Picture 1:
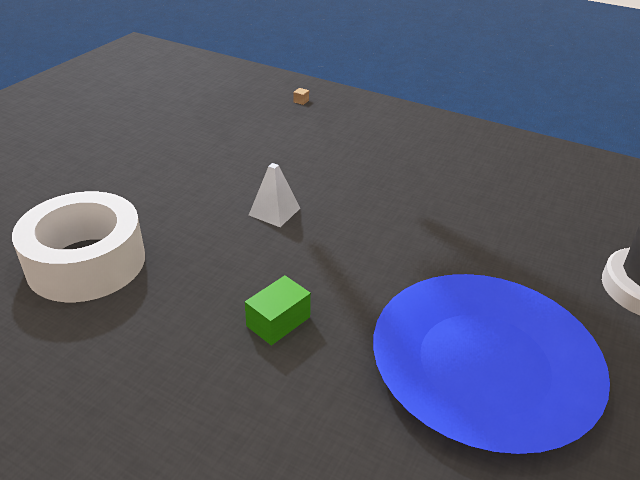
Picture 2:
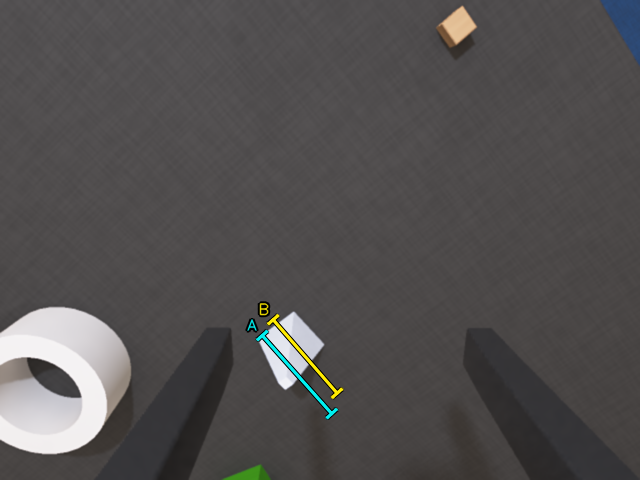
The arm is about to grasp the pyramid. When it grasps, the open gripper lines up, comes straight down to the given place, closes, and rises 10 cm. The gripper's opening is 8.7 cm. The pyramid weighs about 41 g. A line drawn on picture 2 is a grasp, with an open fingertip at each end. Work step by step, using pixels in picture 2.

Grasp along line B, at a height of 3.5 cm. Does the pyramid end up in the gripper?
Open fingertips: (273, 319) and (337, 393)
Way in: clear.
The fingers overlap it by 1.6 cm from their tips.
Width at the pads: 2.2 cm
Once gripped, the pads press on it about 15° from head-on.
Weight: about 41 g
Center of mass: (289, 352), 0.9 cm horizontally from the middle of where it's gripped
The pads can hold that.
Answer: Yes.
